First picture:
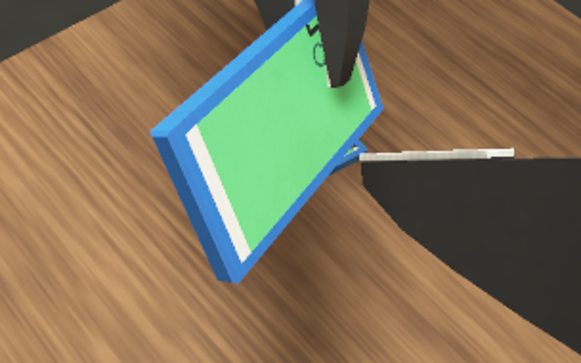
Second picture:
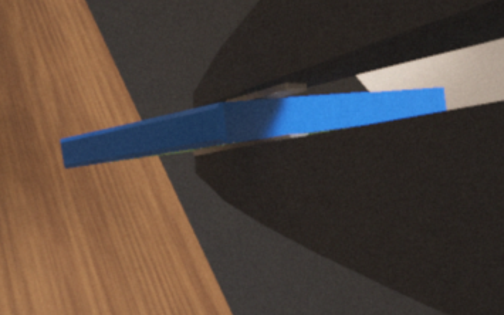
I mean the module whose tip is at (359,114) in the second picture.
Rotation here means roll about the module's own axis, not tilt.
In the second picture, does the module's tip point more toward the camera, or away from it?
Away
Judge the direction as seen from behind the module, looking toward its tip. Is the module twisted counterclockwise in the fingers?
Yes
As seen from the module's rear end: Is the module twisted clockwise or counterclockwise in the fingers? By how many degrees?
Counterclockwise, 2°
